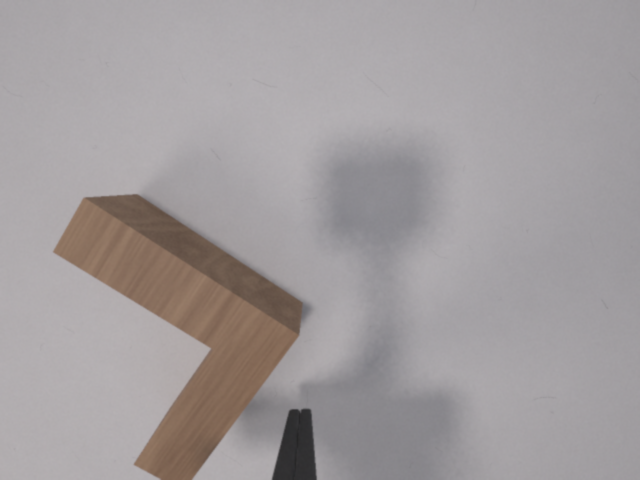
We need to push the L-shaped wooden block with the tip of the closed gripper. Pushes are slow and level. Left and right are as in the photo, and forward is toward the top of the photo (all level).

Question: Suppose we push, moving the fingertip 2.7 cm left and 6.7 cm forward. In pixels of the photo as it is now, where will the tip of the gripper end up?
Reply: [233, 278]

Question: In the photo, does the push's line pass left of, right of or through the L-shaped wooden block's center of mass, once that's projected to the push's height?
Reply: Right of it

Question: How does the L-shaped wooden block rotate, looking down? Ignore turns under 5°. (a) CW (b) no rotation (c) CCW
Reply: c
